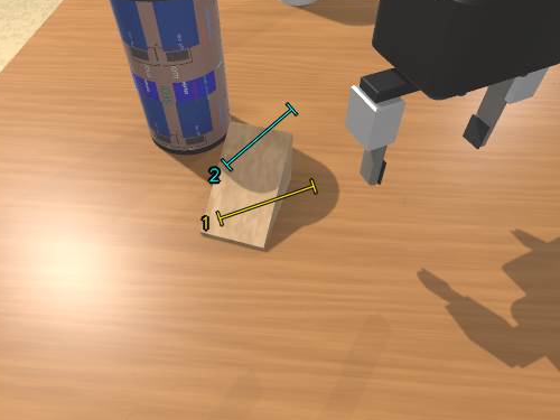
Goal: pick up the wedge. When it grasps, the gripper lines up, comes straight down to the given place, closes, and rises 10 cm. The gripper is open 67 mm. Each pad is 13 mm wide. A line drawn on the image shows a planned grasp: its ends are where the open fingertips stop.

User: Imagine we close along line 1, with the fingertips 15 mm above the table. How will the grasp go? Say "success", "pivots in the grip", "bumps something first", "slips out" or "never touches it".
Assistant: slips out
